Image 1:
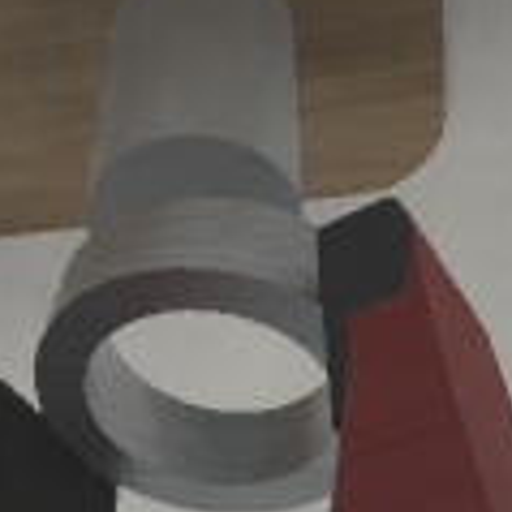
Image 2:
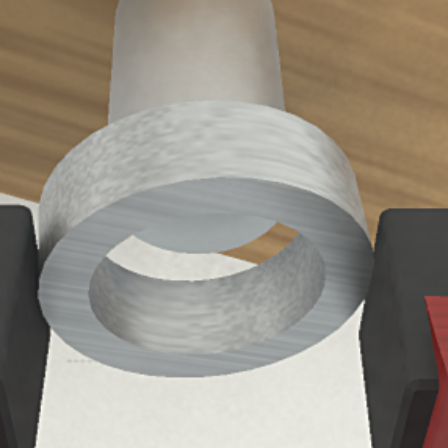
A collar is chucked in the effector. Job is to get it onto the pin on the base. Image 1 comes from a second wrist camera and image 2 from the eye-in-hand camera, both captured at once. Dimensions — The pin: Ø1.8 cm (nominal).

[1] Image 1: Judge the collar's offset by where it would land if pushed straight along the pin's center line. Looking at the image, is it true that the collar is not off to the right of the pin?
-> No
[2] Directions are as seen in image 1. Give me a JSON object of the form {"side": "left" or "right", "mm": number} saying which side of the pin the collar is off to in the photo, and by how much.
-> {"side": "right", "mm": 3}
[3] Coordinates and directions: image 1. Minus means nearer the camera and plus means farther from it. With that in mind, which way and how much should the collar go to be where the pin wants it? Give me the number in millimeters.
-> -4 mm
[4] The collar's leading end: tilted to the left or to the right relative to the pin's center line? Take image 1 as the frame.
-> right
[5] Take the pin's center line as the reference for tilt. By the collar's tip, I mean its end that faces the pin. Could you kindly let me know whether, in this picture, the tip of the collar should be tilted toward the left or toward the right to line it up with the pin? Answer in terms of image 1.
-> The tip should be tilted toward the left.
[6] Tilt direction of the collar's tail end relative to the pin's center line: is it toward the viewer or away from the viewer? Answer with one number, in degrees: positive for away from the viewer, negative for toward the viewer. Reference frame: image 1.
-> -3
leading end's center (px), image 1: (224, 330)
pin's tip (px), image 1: (194, 222)
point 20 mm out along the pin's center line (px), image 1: (186, 410)
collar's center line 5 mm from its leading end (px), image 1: (215, 374)
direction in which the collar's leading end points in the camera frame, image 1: [0.15, -0.71, 0.69]
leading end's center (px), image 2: (198, 213)
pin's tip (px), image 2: (198, 188)
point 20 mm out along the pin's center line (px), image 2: (201, 354)
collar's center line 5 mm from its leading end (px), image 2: (204, 259)
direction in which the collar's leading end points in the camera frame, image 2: [-0.10, -0.80, 0.60]
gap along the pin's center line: 8 mm
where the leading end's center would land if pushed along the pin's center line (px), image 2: (197, 149)
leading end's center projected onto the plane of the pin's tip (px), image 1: (225, 258)
